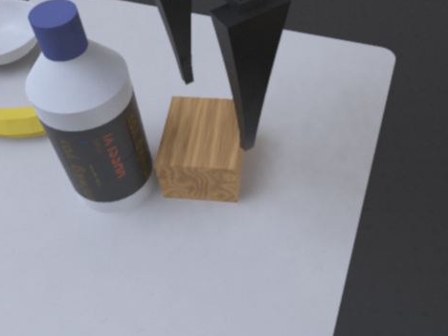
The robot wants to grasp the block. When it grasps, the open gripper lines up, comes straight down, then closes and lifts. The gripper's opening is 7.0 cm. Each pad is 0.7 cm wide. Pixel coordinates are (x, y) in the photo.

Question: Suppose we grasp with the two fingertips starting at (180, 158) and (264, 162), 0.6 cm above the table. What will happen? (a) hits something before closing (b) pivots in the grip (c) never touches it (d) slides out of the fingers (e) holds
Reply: a
